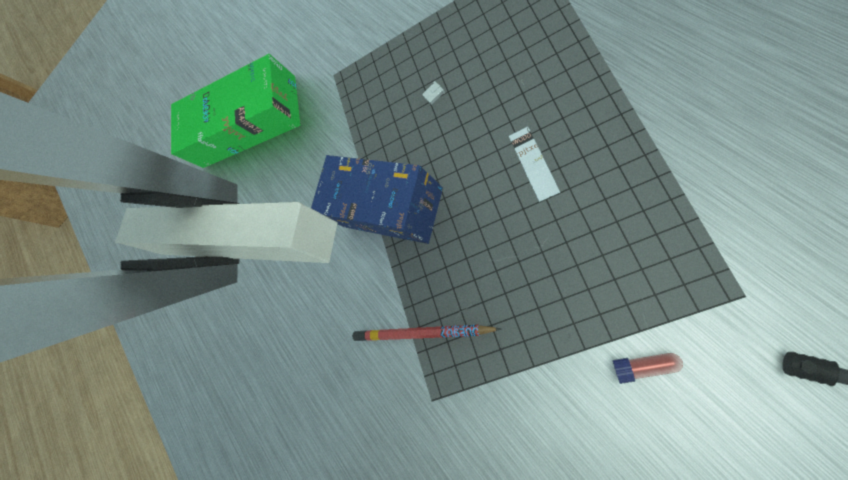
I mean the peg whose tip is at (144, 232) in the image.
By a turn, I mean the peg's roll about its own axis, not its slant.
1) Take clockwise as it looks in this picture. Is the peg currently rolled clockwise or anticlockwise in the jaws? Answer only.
clockwise
